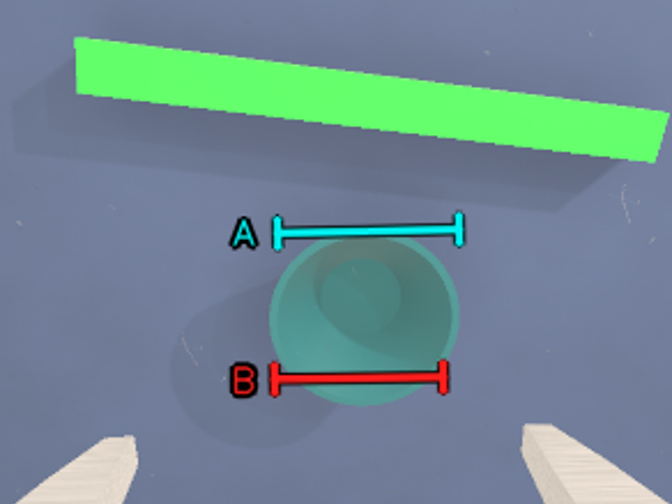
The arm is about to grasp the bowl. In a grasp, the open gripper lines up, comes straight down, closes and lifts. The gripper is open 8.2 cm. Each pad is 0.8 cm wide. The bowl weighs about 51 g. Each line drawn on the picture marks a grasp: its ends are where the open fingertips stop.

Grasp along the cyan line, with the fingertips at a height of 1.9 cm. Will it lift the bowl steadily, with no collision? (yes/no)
no
